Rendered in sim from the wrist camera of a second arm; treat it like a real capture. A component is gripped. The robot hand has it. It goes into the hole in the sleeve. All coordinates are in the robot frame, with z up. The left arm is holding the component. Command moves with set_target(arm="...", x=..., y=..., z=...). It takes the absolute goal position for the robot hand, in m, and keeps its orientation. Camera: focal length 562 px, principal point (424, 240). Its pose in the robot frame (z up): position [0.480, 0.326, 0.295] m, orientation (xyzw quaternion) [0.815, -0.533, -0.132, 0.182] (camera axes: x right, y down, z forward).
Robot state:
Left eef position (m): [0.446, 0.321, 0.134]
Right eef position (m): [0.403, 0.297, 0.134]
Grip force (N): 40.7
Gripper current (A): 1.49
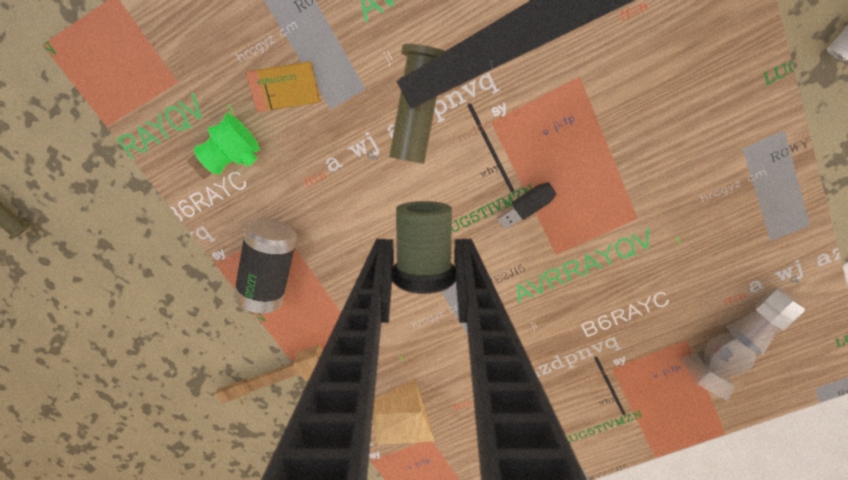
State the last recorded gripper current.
1.49 A
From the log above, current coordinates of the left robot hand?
[0.446, 0.321, 0.134]
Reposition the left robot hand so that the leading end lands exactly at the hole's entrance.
set_target(arm="left", x=0.435, y=0.311, z=0.136)
